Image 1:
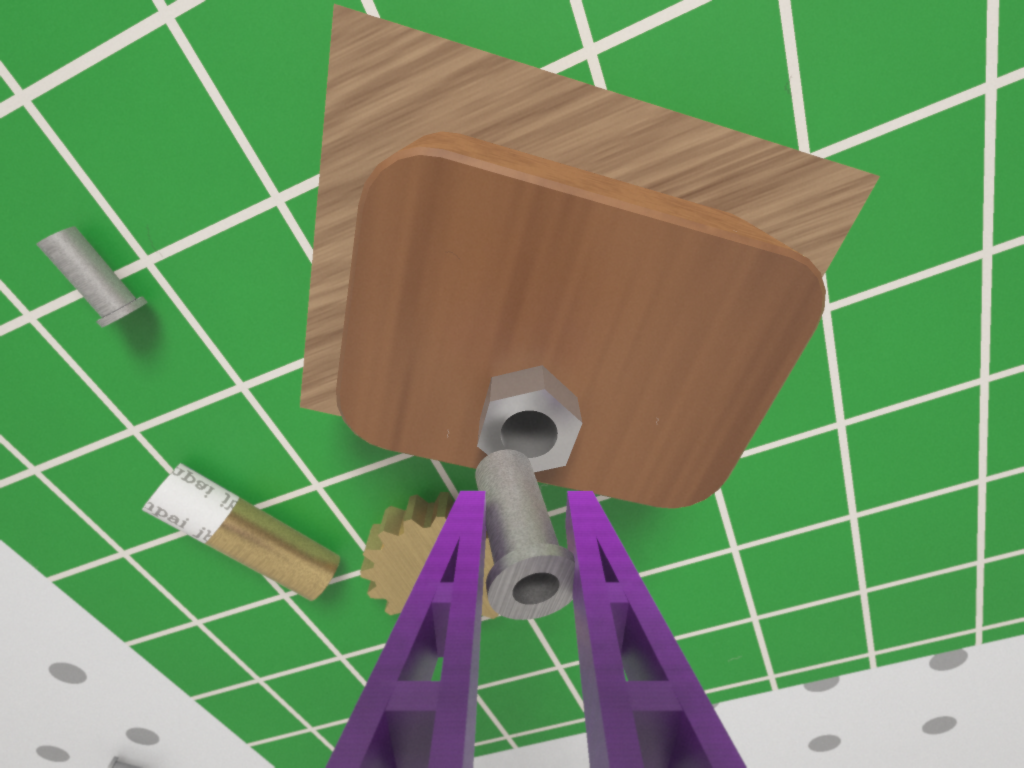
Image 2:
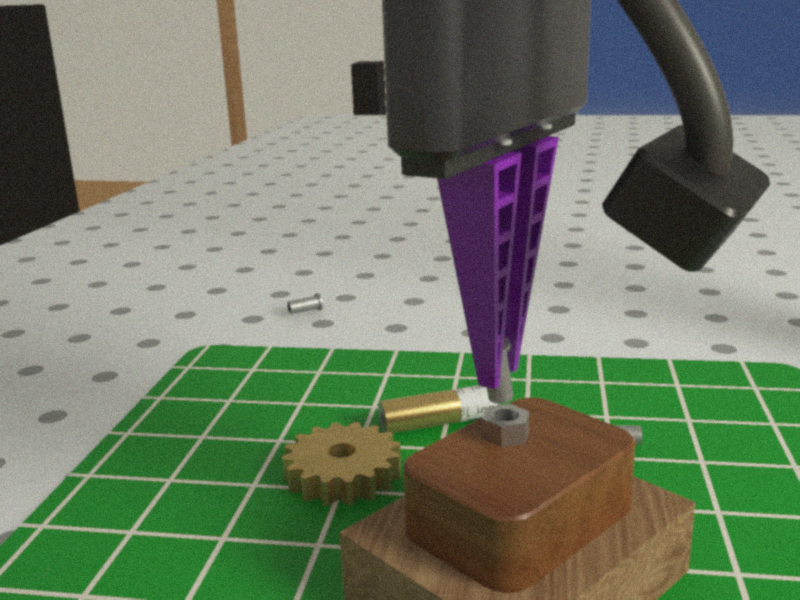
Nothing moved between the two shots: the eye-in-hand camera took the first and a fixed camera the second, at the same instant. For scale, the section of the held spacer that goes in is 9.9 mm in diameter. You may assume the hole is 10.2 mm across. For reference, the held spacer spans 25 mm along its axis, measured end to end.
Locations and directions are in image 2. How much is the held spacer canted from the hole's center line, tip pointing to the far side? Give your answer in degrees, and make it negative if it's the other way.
9

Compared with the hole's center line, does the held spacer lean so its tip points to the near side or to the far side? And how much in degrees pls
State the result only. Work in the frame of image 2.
9 degrees to the far side

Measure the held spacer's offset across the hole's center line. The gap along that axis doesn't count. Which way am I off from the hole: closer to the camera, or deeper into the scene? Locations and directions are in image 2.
Deeper into the scene.

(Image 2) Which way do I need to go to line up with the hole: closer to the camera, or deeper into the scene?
Closer to the camera.

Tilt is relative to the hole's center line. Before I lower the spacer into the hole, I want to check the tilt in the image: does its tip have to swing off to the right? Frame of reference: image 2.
No

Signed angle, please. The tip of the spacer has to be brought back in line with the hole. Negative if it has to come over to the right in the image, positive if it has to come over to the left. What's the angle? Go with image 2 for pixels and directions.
8°

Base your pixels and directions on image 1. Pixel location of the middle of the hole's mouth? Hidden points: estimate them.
(529, 434)

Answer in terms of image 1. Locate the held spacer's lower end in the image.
(503, 472)

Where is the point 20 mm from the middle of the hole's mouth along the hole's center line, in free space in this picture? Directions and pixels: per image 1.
(532, 511)

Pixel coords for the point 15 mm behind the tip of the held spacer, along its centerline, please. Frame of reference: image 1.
(521, 536)

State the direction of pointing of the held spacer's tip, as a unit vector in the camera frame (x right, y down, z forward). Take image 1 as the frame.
[-0.20, -0.54, 0.82]

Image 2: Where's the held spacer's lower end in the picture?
(500, 396)

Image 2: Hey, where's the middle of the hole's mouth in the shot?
(505, 414)

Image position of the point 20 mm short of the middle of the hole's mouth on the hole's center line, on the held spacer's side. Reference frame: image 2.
(506, 368)

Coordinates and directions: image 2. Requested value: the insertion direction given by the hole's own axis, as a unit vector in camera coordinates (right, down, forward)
[0.04, 0.94, 0.35]

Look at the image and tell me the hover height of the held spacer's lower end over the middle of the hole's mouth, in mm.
5.1

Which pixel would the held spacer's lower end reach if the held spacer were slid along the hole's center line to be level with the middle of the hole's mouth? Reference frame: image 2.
(500, 407)

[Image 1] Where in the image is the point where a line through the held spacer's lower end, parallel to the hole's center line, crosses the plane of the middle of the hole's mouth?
(504, 454)
